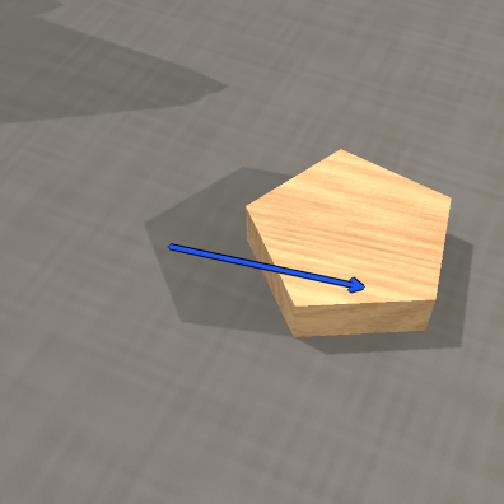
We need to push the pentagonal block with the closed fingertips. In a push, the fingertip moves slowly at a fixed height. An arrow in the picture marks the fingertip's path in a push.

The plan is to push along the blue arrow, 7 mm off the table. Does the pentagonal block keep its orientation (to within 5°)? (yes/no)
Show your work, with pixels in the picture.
The push goes from (170, 246) to (361, 287).
In the picture, it goes mostly right.
The center of mass is at (351, 244).
The push's line passes below the center of mass.
Pushing right, below the center of mass, turns it counterclockwise.
Answer: no
